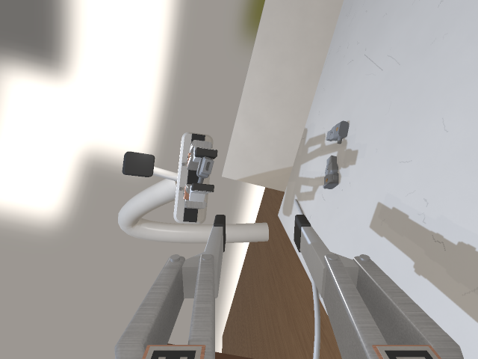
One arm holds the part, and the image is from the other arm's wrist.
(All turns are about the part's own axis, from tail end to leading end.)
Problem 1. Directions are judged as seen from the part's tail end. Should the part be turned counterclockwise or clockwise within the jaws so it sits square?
clockwise

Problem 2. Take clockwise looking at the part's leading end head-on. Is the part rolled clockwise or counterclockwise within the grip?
clockwise

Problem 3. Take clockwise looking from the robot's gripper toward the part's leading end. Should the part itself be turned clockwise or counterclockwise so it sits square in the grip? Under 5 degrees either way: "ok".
clockwise

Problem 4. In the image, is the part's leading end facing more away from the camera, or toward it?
toward
